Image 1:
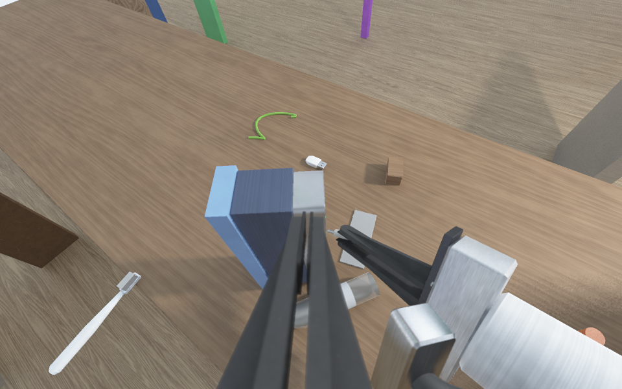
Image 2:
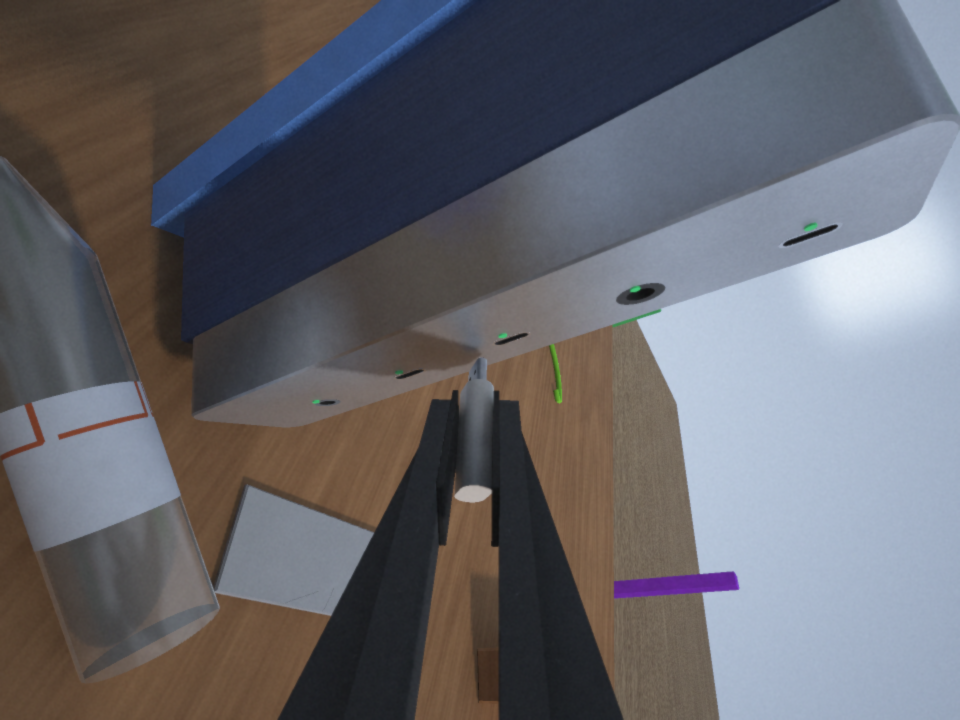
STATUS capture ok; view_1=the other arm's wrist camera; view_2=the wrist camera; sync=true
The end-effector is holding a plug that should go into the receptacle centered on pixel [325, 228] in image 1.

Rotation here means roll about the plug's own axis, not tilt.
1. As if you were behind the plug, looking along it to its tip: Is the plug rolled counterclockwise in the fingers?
No
